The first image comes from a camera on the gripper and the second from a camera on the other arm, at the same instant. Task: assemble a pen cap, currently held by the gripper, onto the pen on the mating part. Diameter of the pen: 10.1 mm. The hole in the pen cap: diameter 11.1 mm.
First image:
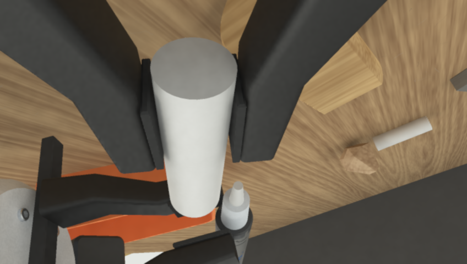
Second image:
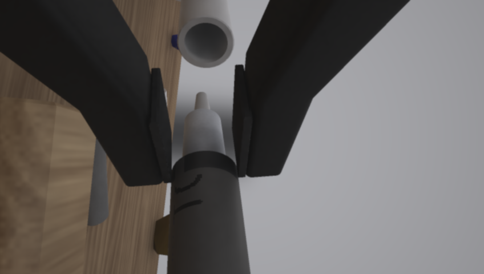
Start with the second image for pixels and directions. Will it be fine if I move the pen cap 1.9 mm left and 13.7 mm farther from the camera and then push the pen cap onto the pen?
No. Swing the pen cap's back end 2.6 deg closer to the camera, pivoting on its leading end. Then make that move, and guide it straight on.
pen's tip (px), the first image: (238, 185)
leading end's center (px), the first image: (194, 194)
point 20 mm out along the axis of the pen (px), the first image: (242, 152)
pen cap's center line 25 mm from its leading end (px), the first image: (194, 149)
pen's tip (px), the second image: (201, 96)
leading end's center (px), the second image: (206, 43)
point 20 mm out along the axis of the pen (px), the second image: (200, 57)
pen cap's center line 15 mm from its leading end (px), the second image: (205, 19)
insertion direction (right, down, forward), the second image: [0.11, 0.69, -0.71]
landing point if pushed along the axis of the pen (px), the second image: (206, 51)
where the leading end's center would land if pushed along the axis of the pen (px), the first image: (195, 199)
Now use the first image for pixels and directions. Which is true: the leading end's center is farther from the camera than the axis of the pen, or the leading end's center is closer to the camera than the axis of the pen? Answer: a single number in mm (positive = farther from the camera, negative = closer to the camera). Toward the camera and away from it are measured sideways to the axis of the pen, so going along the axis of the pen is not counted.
-4.7
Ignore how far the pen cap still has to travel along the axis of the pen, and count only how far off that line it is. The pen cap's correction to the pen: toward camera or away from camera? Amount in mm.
Away from camera, 4.7 mm.
